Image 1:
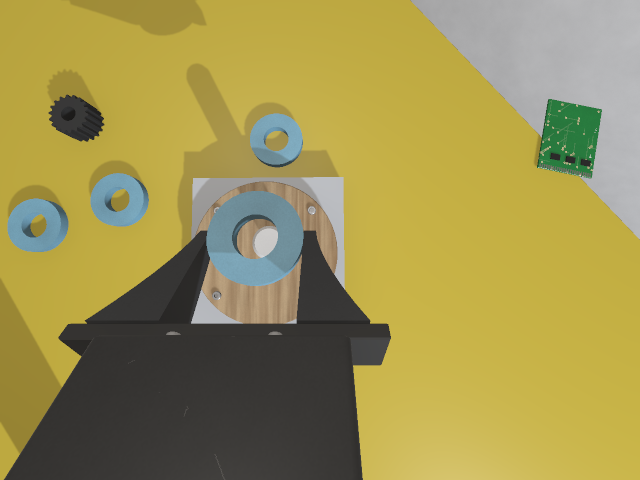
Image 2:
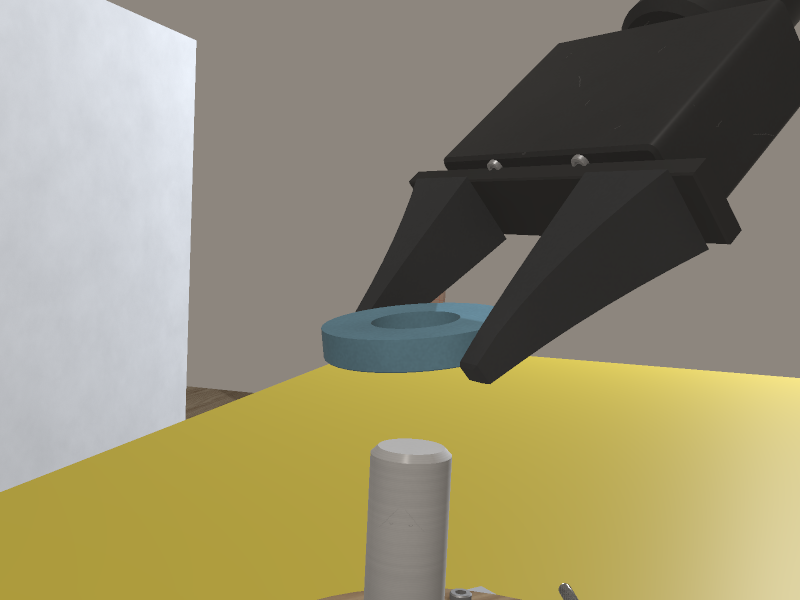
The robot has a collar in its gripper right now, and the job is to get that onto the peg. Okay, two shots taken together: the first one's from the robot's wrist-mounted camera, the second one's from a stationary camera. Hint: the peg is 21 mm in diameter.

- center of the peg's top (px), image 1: [268, 242]
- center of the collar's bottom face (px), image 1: [258, 239]
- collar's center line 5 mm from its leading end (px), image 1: [256, 237]
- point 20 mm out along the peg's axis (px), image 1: [261, 240]
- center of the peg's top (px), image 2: [411, 446]
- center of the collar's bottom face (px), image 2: [417, 349]
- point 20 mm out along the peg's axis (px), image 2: [415, 369]
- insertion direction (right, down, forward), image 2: [-0.05, 1.00, 0.08]
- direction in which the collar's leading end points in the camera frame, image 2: [0.07, 0.98, 0.16]
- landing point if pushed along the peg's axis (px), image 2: [413, 447]
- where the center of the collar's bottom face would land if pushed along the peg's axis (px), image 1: [267, 242]
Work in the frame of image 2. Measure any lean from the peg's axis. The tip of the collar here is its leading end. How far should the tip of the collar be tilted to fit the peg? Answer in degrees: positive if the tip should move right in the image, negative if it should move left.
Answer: -7°
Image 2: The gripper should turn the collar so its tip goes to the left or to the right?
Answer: So the tip goes to the left.
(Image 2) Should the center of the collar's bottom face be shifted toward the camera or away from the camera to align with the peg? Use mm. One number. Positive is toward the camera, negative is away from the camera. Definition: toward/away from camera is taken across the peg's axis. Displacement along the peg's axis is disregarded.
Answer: -0.6
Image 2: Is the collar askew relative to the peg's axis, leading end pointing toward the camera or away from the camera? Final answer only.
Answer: away
